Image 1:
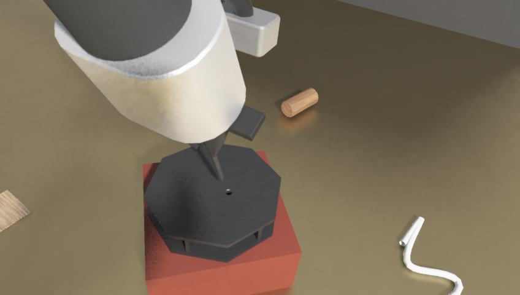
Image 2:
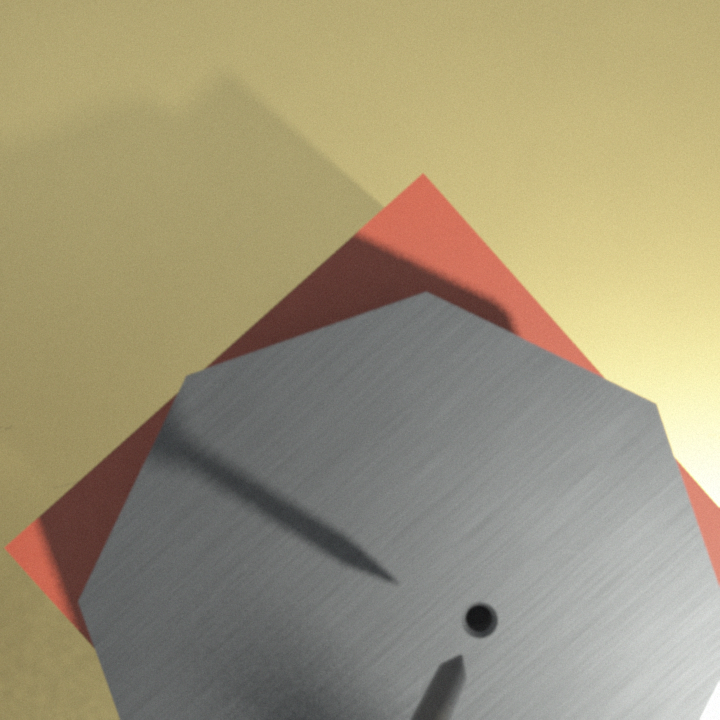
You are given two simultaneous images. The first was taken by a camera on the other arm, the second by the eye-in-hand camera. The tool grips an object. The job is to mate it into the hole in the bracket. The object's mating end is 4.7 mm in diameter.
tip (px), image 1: x=223, y=182
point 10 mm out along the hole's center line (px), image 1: x=229, y=184
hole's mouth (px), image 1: x=228, y=192
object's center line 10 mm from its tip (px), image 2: x=447, y=685
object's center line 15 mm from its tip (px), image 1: x=218, y=168
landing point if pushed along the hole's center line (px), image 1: x=222, y=190
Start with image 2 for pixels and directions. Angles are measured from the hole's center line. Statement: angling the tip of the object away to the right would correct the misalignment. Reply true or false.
false
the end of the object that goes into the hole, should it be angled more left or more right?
left
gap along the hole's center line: 10.1 mm
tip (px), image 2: x=460, y=656
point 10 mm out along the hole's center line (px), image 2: x=491, y=647
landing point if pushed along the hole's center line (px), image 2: x=452, y=628
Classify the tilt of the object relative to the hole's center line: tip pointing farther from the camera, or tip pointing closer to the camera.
farther
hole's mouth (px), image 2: x=479, y=620
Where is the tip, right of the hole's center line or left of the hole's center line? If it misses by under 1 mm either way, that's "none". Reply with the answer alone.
left
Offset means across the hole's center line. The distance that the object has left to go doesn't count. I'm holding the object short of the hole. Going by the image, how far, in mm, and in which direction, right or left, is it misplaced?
5.2 mm, left
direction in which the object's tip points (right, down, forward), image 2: [0.36, 0.02, 0.93]
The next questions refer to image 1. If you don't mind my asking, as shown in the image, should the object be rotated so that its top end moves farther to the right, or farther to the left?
Its top end should move 16.7° farther to the right.
